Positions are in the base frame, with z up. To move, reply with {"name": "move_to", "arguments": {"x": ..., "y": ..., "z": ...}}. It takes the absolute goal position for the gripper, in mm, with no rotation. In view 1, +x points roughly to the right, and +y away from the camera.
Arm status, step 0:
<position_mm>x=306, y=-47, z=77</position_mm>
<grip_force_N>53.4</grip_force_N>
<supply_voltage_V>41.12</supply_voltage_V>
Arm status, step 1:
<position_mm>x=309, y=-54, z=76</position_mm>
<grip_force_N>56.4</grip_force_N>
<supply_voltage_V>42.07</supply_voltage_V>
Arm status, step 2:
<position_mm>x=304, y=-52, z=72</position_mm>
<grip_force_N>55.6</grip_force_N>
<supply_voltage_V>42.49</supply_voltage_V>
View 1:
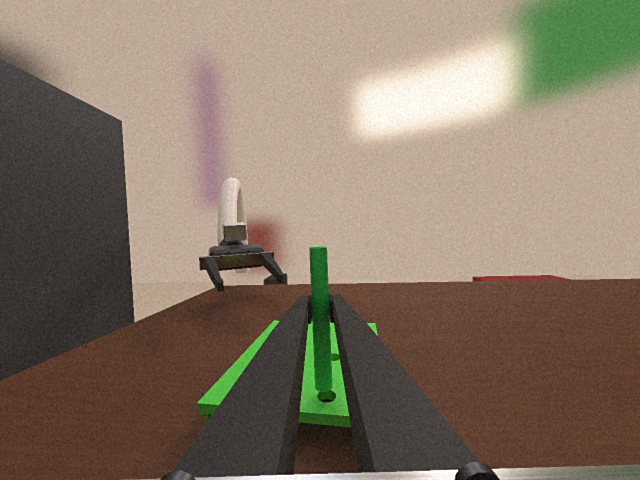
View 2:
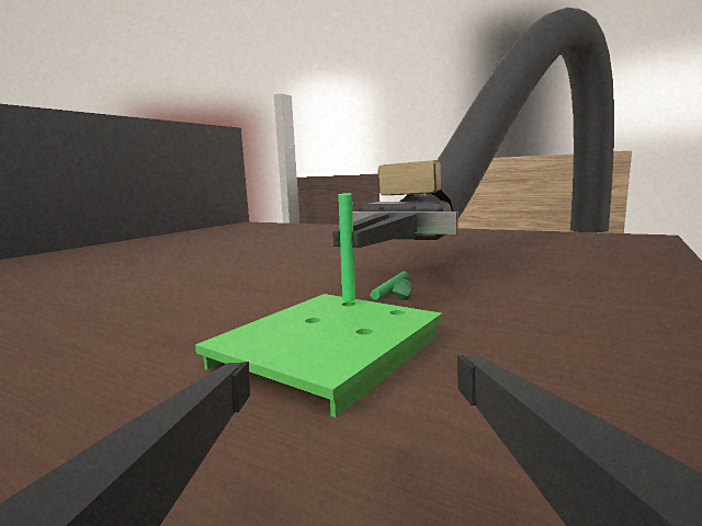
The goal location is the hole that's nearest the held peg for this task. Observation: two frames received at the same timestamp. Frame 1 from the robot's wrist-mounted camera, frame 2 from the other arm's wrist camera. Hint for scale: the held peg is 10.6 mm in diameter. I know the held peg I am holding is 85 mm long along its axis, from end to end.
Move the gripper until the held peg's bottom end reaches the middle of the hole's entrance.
{"name": "move_to", "arguments": {"x": 306, "y": -54, "z": 68}}
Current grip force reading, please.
55.6 N
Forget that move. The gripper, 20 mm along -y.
{"name": "move_to", "arguments": {"x": 304, "y": -72, "z": 72}}
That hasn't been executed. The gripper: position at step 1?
x=309, y=-54, z=76
